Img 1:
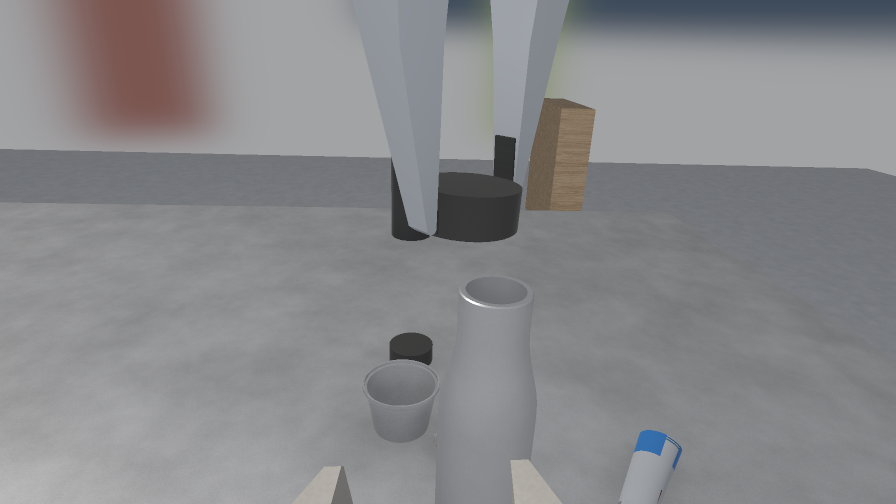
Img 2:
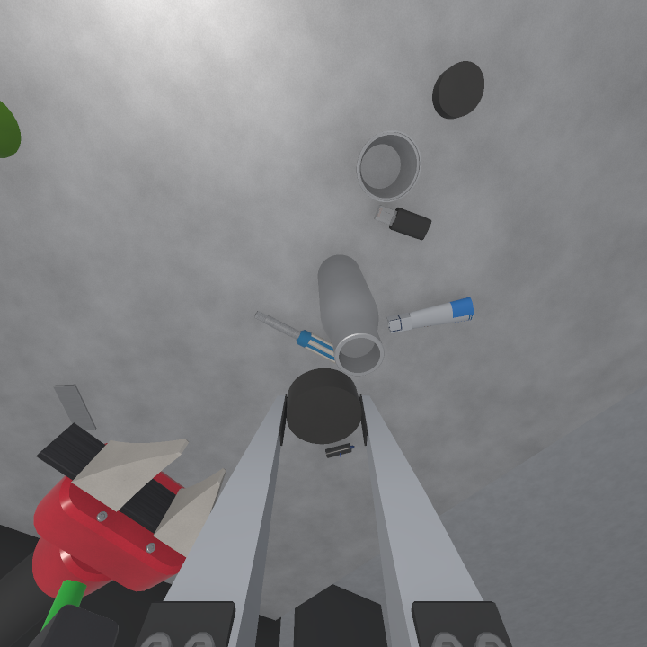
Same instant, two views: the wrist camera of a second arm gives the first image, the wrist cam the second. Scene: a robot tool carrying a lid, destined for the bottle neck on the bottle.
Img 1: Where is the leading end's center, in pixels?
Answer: (465, 225)
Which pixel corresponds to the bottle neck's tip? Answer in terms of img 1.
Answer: (496, 289)
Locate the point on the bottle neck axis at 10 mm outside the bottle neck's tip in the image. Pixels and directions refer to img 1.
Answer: (498, 264)
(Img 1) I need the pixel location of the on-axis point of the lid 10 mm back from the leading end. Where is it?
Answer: (468, 193)
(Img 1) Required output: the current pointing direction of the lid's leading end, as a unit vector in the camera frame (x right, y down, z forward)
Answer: [-0.07, 0.93, 0.35]
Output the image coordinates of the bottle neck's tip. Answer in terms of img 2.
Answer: (359, 355)
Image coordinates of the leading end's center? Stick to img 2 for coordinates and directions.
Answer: (322, 396)
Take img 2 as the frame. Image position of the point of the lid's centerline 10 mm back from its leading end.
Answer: (324, 412)
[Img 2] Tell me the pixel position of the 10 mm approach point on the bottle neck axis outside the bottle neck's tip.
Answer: (362, 366)
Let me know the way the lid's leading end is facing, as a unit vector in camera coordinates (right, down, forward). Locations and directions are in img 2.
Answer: [-0.08, -0.45, 0.89]
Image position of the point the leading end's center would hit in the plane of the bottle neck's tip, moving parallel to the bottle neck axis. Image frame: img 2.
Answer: (320, 360)
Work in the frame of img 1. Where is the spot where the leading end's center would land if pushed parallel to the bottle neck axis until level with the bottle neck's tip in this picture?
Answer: (461, 310)
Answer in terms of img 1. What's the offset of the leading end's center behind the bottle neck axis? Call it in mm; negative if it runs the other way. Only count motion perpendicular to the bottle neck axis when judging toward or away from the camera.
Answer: -17.6
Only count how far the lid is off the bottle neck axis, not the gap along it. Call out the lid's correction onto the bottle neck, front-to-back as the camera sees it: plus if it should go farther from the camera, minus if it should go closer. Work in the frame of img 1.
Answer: +17.6 mm
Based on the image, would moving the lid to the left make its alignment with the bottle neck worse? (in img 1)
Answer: Yes
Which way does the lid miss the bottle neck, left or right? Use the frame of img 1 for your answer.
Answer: left
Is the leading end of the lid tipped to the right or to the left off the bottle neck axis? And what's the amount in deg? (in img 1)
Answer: Left, 2 degrees
